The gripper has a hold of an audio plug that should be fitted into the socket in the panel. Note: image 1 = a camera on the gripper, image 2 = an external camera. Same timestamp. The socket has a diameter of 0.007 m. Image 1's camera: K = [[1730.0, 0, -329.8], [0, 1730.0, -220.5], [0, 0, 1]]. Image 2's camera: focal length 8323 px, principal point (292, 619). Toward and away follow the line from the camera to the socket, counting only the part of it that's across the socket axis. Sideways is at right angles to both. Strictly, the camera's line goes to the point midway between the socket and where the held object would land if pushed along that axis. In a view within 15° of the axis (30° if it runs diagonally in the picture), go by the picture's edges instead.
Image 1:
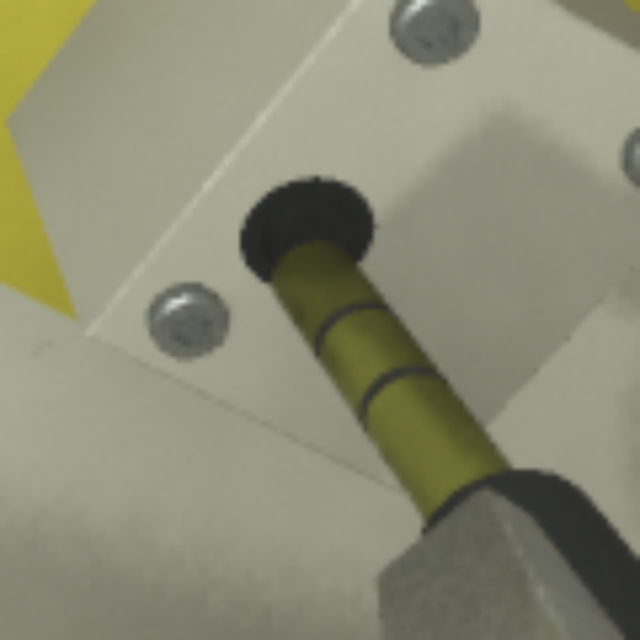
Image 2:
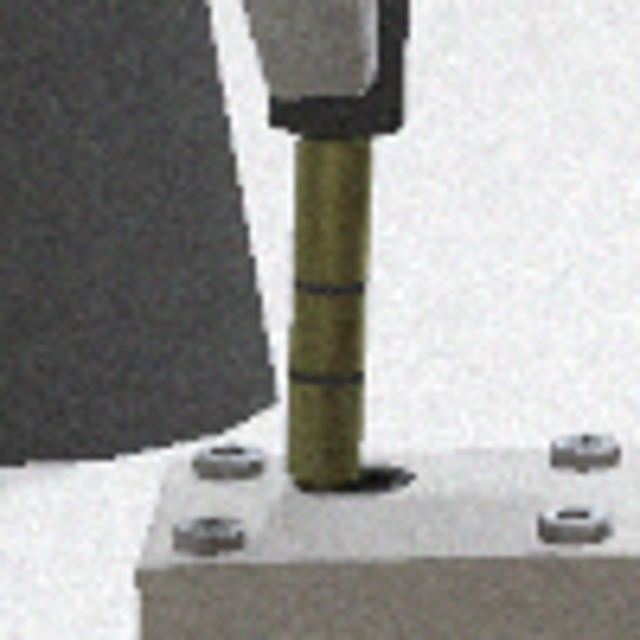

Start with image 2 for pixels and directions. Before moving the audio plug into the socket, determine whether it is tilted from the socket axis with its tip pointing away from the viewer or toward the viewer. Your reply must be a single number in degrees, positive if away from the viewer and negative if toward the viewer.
-1

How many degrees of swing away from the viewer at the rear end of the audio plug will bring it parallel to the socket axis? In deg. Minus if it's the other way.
-1

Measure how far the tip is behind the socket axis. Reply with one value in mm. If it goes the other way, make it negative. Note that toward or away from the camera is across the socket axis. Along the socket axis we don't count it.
-1.8

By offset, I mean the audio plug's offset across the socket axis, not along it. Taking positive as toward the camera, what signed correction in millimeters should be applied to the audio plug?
-1.8 mm

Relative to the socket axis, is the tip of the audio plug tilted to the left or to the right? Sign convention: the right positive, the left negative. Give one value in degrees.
-5
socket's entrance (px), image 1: (307, 234)
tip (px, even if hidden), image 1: (309, 271)
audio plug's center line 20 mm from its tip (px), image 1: (430, 441)
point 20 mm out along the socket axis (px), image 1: (419, 420)
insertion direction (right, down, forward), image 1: [-0.01, -0.35, 0.94]
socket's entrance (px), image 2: (353, 480)
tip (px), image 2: (322, 484)
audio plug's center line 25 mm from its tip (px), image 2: (333, 184)
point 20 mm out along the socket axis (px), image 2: (342, 243)
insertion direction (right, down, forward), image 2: [0.05, 0.96, 0.28]
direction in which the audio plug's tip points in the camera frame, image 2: [-0.03, 0.96, 0.26]
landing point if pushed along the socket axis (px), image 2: (322, 488)
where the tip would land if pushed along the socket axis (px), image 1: (307, 268)
